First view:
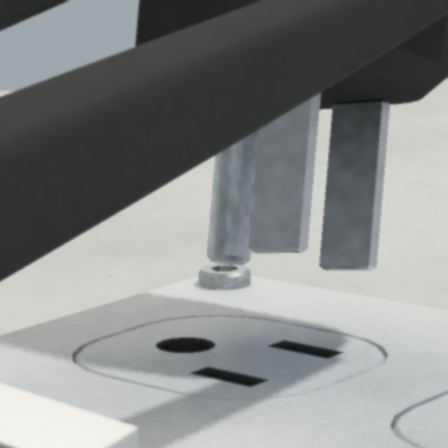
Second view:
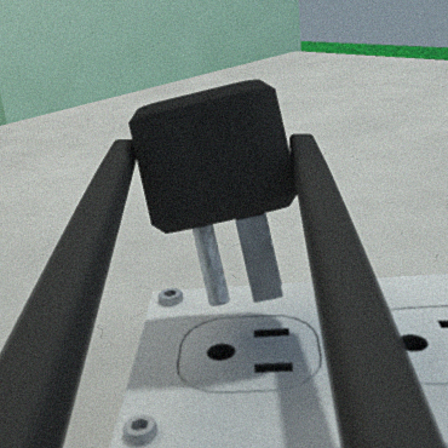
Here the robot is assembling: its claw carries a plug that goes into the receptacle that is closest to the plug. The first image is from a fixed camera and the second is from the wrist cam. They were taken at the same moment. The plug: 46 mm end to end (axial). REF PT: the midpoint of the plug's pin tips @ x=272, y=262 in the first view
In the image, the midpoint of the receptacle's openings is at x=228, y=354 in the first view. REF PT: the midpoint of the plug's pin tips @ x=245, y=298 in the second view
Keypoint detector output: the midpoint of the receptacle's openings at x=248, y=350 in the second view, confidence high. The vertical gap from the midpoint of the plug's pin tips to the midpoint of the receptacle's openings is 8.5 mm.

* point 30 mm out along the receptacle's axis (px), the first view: x=226, y=64
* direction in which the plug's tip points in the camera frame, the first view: [-0.09, 1.00, -0.04]
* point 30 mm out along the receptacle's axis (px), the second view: x=235, y=222
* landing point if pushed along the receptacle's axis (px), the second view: x=249, y=331

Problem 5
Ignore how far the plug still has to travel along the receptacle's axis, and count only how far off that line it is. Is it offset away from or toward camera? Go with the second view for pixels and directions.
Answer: Away

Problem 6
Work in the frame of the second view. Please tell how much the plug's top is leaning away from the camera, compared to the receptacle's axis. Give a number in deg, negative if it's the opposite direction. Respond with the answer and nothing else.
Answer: 19.4

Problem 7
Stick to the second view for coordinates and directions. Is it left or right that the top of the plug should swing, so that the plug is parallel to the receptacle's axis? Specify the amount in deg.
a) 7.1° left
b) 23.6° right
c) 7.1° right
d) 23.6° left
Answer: c

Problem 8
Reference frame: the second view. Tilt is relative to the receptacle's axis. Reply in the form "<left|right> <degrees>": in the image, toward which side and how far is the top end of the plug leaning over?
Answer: left 7.1
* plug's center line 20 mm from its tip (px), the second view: x=225, y=210
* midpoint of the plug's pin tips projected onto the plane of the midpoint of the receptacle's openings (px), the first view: x=272, y=339

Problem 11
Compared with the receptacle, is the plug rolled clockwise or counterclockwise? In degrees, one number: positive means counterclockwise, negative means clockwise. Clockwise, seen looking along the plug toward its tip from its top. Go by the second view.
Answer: 1.1

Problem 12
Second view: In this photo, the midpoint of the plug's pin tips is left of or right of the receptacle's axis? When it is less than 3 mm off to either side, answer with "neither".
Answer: neither

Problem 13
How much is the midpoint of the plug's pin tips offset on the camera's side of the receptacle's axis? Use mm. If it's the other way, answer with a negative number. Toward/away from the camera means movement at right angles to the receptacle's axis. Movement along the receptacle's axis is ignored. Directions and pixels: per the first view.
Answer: -5.6

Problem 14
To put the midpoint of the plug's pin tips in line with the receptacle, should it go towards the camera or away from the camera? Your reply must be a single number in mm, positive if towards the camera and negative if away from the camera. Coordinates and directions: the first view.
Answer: 5.6
